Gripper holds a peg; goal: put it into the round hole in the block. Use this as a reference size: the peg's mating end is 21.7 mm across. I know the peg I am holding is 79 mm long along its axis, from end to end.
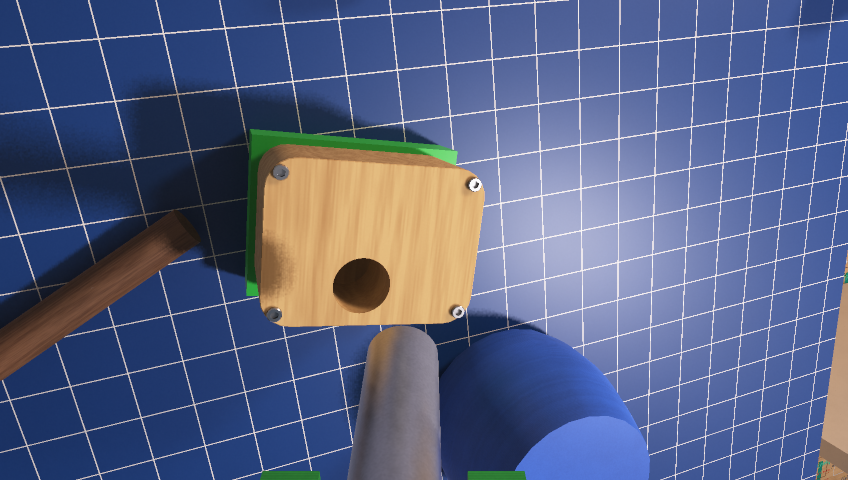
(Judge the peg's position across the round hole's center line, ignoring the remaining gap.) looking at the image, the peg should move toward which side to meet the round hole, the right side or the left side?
the left side
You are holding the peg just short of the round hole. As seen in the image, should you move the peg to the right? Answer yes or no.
No
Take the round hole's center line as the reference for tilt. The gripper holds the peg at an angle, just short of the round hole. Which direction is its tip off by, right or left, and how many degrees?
Right, 18 degrees
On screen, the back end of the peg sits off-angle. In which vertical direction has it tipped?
Down
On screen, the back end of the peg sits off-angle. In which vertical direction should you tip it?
Up
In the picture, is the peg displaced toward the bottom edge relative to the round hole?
Yes
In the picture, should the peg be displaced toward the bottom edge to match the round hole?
No
